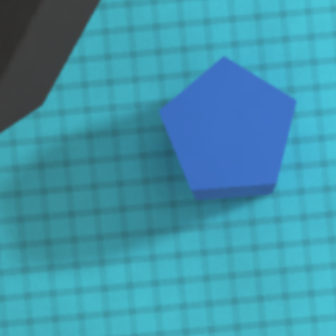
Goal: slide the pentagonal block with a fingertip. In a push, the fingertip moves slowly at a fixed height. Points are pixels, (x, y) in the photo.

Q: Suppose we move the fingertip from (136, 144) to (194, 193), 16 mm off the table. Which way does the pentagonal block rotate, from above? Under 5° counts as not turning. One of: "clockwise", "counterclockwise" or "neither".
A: counterclockwise
